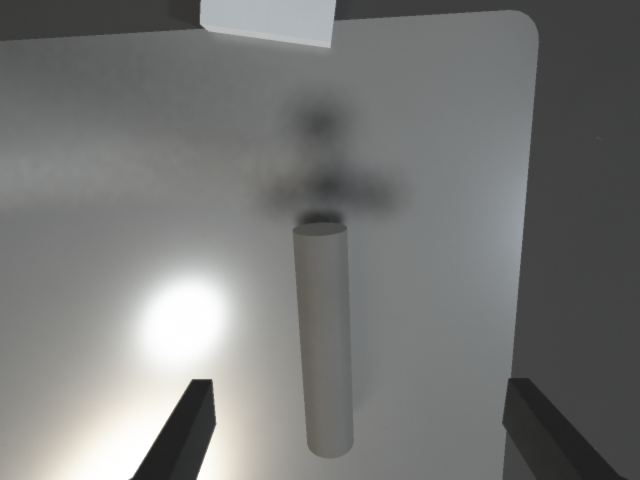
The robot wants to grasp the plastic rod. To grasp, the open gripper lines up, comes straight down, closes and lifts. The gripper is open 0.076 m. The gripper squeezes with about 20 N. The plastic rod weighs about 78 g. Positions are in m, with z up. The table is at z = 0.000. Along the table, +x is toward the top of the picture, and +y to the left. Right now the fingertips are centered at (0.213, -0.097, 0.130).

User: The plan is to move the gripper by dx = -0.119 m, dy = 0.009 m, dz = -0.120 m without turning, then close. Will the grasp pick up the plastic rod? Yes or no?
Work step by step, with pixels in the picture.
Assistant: Open fingertips: (262, 439) and (383, 439)
Their height above the table: 0.010 m
Way in: clear.
The fingers overlap it by 0.019 m from their tips.
Width at the pads: 0.028 m
Once gripped, the pads press on it head-on.
Weight: about 78 g
Center of mass: (325, 342), 0.066 m horizontally from the middle of where it's gripped
The pads can hold that.
Answer: Yes

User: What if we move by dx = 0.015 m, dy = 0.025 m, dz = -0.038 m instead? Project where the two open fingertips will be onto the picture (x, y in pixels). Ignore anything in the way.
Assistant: (167, 290) and (389, 289)

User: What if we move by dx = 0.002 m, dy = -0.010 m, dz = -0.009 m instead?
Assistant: (257, 375) and (527, 374)

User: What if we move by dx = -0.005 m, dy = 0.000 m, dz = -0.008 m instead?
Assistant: (222, 400) and (490, 399)

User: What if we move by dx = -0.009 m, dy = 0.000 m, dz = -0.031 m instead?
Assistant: (238, 364) and (462, 364)

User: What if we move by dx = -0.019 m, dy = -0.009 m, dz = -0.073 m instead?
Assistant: (279, 331) and (449, 331)

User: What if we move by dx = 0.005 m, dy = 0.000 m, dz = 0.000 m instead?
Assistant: (213, 385) and (507, 384)

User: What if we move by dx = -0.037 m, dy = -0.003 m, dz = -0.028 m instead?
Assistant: (249, 439) and (463, 439)
